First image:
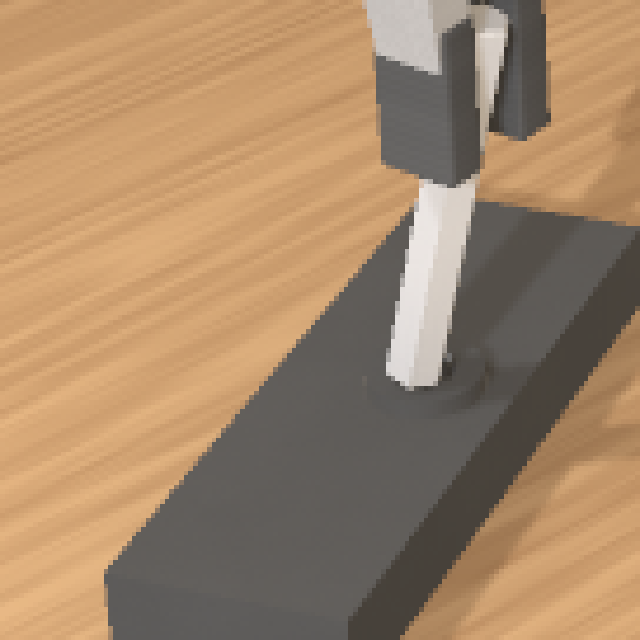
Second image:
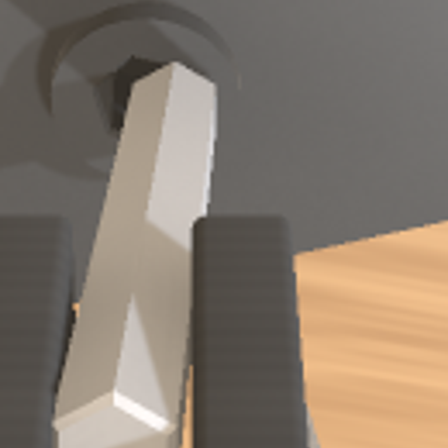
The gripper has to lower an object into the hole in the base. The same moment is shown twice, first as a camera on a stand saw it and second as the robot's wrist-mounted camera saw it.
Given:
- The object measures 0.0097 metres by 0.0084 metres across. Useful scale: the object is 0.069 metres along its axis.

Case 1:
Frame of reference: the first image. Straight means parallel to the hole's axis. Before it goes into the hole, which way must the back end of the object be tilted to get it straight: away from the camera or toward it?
The back end must be tilted 6° away from the camera.
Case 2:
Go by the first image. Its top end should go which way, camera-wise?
Away from the camera.
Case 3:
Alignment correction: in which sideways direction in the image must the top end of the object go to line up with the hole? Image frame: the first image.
Left
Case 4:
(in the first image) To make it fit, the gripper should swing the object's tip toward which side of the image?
Right
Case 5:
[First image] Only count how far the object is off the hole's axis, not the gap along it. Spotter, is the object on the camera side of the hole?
Yes
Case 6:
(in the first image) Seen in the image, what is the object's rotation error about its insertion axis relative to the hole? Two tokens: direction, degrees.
clockwise 15
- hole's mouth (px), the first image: [424, 368]
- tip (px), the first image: [413, 372]
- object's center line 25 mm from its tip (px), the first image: [437, 247]
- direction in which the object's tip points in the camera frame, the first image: [-0.21, 0.81, 0.55]
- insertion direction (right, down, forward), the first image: [0.00, 0.87, 0.49]
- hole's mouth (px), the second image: [145, 101]
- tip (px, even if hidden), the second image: [175, 104]
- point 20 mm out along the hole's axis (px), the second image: [139, 219]
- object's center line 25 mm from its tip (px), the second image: [158, 201]
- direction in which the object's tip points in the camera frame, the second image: [0.05, -0.15, 0.99]
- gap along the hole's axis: 1.1 mm
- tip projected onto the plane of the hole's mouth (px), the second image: [175, 98]
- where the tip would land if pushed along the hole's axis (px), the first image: [413, 378]
